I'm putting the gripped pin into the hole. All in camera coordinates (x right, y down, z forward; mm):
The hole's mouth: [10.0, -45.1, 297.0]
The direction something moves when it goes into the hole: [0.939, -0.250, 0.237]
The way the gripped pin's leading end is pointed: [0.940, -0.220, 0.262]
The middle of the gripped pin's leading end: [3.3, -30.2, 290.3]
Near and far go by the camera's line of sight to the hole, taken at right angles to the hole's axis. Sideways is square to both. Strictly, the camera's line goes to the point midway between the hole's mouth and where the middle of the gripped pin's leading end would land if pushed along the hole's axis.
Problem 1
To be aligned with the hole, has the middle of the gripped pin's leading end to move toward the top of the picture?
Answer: Yes
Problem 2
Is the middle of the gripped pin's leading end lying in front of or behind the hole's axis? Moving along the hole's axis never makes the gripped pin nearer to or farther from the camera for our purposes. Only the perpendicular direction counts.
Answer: In front
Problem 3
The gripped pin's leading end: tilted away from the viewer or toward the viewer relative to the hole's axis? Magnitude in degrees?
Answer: Away, 1°
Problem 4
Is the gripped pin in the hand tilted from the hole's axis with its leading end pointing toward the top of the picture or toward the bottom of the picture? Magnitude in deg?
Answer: Down, 2°
